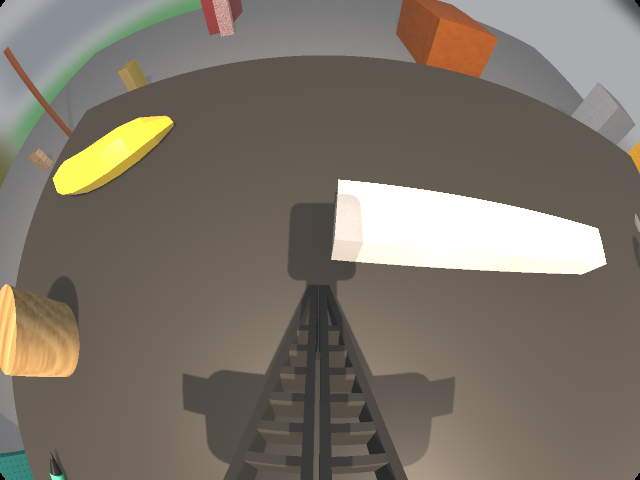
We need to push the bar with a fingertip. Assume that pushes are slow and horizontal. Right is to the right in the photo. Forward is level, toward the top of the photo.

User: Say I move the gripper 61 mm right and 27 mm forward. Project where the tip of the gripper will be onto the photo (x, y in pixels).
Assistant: (440, 231)

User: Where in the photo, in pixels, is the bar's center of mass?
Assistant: (511, 240)

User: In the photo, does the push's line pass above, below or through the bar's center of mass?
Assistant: Above it

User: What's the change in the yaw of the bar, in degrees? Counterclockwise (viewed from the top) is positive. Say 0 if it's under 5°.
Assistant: -9

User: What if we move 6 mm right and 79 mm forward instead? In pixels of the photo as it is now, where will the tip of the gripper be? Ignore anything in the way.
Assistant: (329, 145)
